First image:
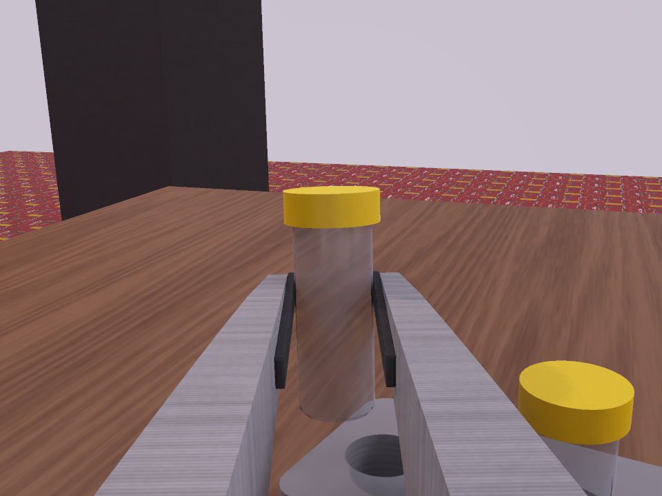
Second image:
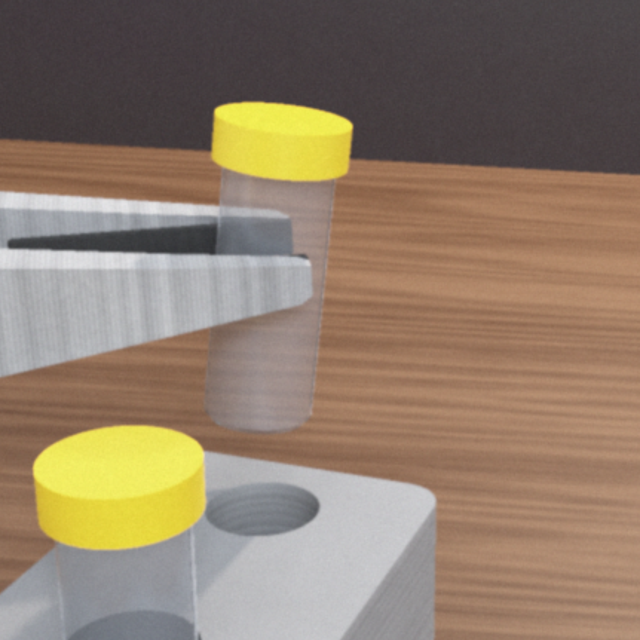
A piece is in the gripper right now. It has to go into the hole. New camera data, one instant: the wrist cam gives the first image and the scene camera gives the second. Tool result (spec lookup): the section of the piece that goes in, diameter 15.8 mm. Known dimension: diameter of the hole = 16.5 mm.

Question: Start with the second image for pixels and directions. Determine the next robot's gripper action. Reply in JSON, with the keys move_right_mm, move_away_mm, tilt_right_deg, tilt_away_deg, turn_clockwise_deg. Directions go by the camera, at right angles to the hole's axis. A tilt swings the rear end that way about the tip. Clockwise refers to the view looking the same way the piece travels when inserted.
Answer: {"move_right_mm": 0.4, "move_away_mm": -9.7, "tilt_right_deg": -6, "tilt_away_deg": -1, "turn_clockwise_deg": 0}
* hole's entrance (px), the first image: [384, 454]
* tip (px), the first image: [336, 408]
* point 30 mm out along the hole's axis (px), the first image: [384, 320]
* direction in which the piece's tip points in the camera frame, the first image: [0.03, 0.99, 0.16]
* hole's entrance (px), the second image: [262, 508]
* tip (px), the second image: [257, 414]
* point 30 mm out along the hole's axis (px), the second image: [257, 316]
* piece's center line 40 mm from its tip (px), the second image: [281, 154]
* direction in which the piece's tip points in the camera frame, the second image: [-0.15, 0.94, 0.30]
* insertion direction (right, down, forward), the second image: [-0.04, 0.94, 0.34]
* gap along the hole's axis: 11 mm
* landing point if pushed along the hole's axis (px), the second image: [259, 478]
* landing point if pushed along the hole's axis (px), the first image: [337, 453]
